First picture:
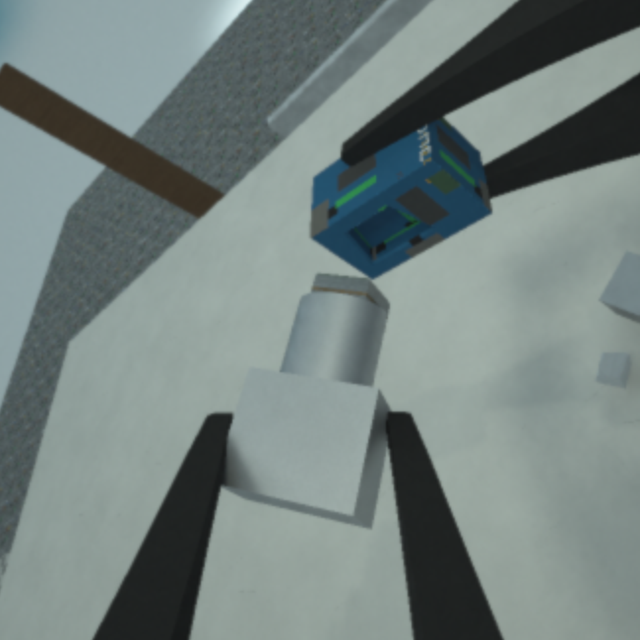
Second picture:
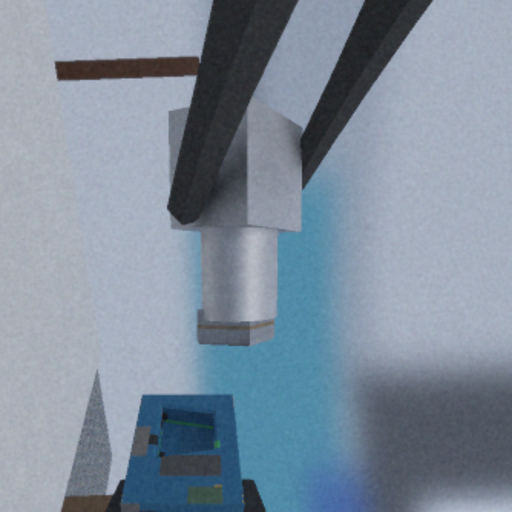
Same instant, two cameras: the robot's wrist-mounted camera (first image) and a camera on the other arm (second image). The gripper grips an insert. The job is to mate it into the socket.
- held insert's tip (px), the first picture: (348, 286)
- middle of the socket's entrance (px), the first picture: (385, 234)
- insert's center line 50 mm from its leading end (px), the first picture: (308, 450)
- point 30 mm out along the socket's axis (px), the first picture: (388, 303)
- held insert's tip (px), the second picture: (239, 340)
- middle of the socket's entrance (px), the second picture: (186, 428)
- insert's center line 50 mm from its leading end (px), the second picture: (239, 172)
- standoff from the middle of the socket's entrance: 31.8 mm
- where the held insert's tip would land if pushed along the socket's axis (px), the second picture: (236, 425)
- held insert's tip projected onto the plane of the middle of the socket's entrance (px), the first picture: (348, 212)

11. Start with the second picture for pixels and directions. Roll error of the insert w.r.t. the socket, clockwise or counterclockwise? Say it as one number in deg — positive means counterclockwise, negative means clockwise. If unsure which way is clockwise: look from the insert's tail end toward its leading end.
-31.9

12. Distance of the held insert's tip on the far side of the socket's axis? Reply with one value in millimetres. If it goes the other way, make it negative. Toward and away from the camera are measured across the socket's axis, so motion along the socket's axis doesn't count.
+2.2

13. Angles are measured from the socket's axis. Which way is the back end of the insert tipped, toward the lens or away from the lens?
Away from the lens

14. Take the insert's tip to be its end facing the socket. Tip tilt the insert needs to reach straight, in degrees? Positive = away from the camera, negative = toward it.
+17.8°

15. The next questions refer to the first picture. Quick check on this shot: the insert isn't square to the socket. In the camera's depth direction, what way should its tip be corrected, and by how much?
Away from the camera, 12.2°

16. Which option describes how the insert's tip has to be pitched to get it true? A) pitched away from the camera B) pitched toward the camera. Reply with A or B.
A
